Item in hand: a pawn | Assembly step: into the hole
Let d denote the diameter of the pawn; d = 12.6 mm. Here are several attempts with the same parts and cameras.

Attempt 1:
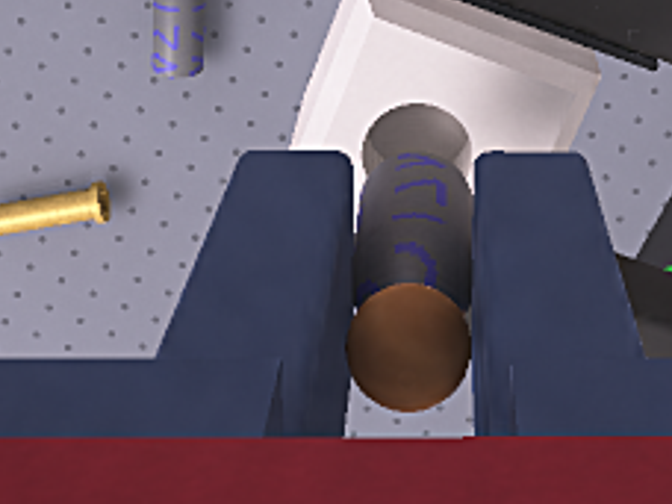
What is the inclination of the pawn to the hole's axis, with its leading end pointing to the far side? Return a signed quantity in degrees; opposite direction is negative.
1
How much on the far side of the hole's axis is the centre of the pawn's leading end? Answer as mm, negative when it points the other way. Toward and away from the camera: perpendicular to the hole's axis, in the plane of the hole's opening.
0.1
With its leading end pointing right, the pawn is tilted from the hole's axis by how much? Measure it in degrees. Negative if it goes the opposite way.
0

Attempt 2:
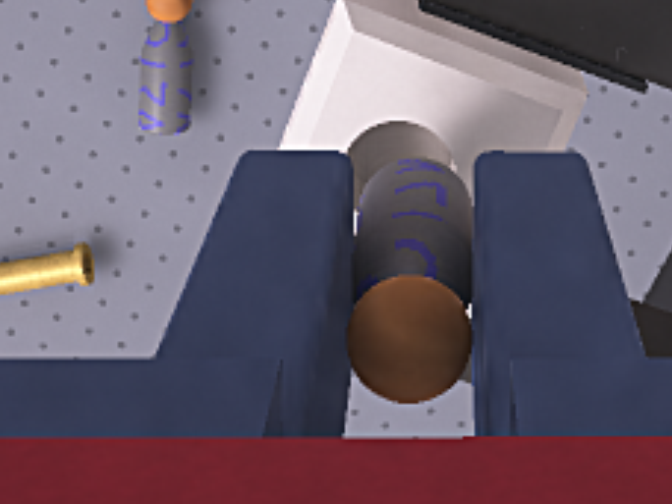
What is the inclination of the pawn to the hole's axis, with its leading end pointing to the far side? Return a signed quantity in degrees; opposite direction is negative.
0
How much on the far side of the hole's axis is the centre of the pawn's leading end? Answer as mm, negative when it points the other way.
1.2
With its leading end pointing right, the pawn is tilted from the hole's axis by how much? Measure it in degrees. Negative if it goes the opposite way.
0

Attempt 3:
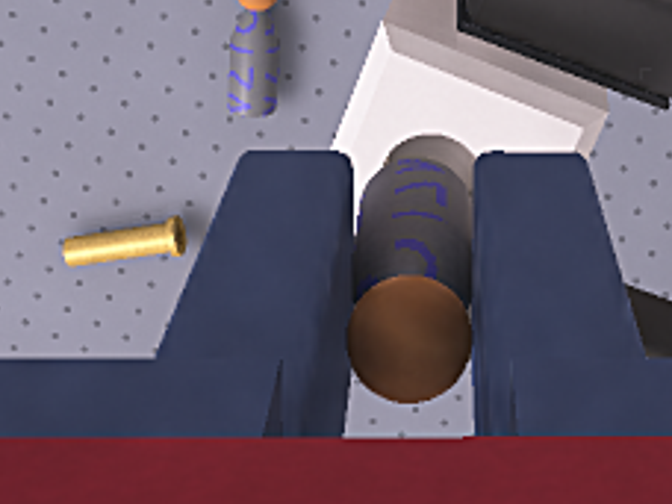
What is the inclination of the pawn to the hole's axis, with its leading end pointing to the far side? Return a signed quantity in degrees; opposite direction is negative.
2
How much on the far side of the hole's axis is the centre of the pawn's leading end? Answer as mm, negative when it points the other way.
-5.1
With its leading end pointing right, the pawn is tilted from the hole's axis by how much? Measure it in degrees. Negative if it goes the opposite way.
-4

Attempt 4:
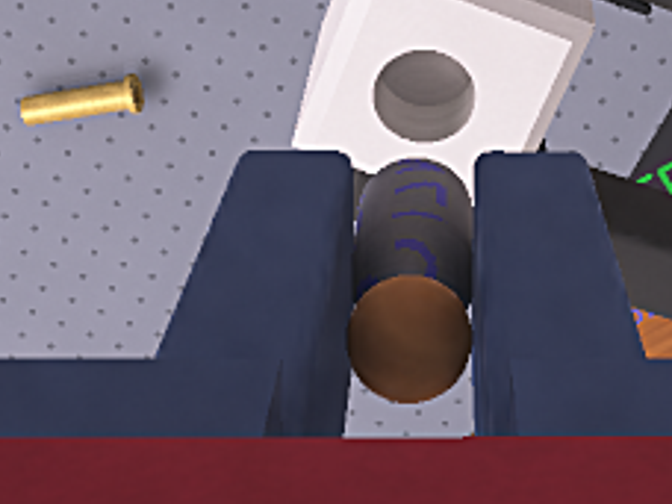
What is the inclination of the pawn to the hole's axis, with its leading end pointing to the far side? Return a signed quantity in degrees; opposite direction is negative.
9
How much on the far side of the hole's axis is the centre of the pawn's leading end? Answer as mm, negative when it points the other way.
0.0
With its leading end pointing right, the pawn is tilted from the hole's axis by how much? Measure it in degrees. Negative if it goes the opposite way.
-1

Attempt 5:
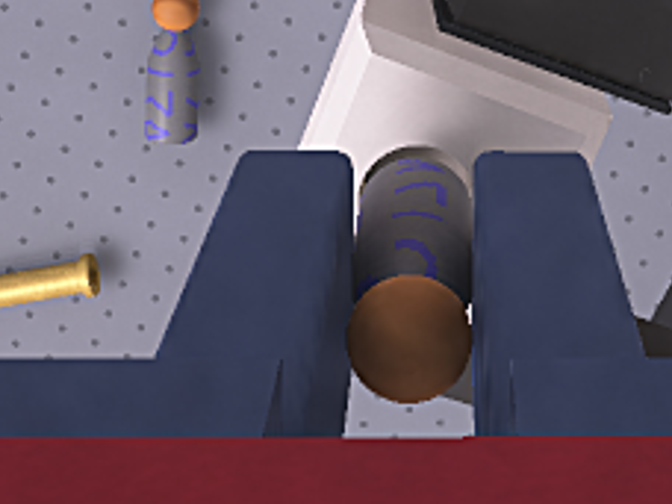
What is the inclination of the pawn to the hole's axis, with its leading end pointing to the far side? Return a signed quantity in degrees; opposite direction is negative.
0
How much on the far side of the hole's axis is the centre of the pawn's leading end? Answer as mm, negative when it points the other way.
0.1
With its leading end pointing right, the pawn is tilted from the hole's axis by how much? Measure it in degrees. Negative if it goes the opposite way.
0

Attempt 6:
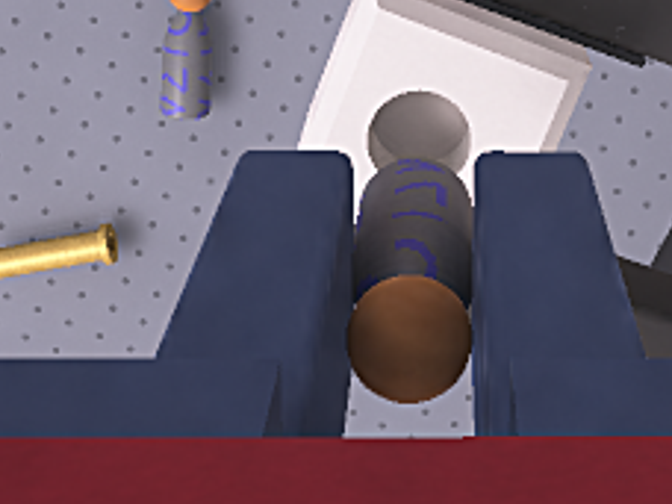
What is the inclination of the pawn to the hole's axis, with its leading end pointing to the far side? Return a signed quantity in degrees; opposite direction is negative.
0
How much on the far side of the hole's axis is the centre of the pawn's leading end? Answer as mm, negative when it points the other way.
0.0
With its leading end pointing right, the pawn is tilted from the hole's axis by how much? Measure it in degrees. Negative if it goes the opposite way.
0

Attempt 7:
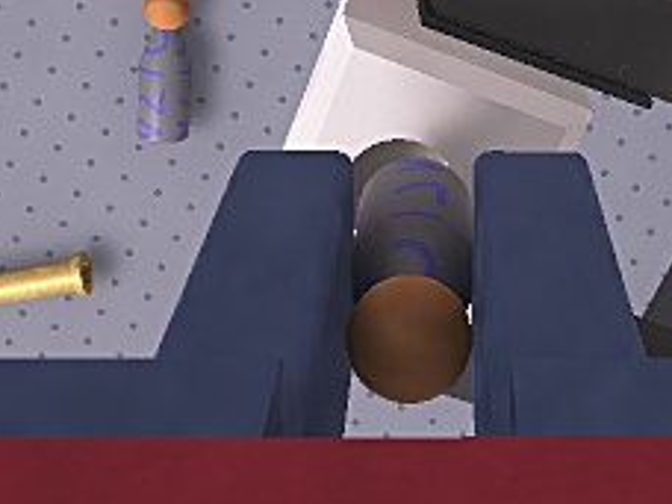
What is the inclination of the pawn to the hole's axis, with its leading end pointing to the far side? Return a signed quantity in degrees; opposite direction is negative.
0
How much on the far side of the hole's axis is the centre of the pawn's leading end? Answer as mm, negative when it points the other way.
0.1
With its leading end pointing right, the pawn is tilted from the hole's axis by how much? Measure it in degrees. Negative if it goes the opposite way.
0

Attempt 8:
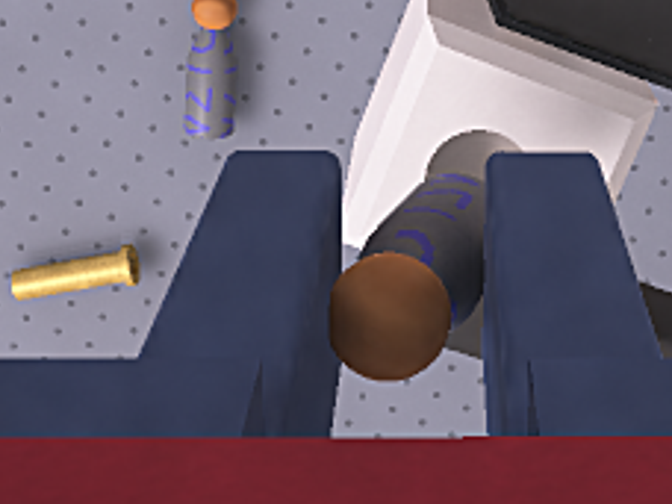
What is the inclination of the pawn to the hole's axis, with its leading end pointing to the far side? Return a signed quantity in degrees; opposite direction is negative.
7
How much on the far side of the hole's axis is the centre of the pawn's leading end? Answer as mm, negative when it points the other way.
-0.8
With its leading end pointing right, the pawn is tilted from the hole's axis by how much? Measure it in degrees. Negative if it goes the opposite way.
11
